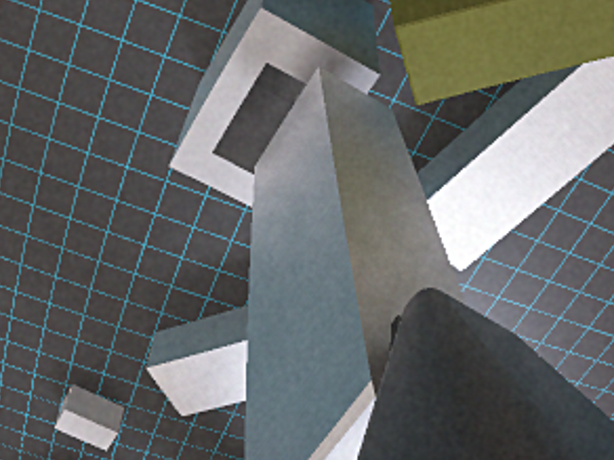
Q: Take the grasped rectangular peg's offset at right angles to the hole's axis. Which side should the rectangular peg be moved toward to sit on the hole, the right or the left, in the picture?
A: left
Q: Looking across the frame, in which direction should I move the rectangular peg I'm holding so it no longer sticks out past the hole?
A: To the left.
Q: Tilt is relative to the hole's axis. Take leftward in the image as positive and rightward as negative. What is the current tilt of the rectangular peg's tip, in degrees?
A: 3°
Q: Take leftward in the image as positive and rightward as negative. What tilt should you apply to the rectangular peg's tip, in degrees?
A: -3°
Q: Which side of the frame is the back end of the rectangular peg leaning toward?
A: Right
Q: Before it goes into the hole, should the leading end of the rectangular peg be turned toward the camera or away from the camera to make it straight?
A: toward
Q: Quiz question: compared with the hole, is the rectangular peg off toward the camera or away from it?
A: Toward it
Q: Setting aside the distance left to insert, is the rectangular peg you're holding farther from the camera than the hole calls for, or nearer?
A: Nearer
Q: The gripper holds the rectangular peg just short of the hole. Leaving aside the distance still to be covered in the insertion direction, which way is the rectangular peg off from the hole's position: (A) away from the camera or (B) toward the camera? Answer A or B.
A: B
